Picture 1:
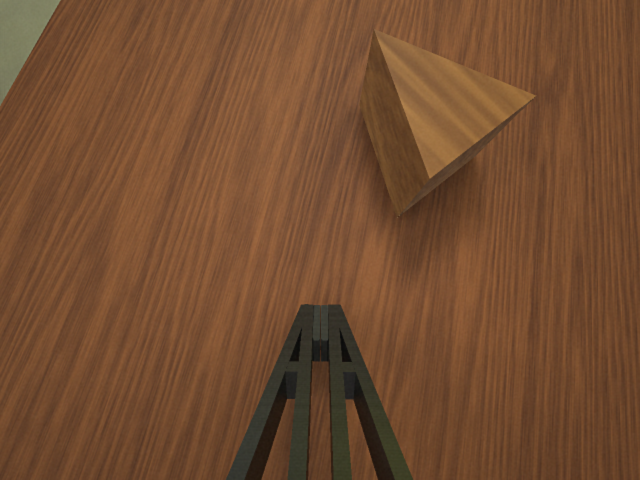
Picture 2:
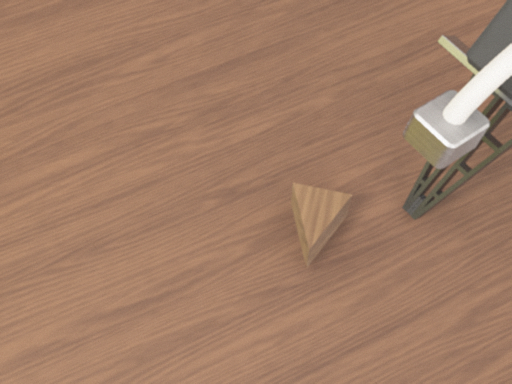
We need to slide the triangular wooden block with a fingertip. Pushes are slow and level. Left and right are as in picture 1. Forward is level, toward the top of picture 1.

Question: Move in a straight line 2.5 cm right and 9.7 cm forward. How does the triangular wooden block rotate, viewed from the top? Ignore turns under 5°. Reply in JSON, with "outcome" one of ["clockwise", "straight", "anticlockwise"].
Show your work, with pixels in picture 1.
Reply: The push goes from (320, 315) to (380, 77).
In picture 1, it goes mostly up.
The center of mass is at (424, 132). Projected to the push's height, it's at (413, 151).
The push's line passes left of the center of mass.
Pushing up, left of the center of mass, turns it clockwise.
Answer: {"outcome": "clockwise"}
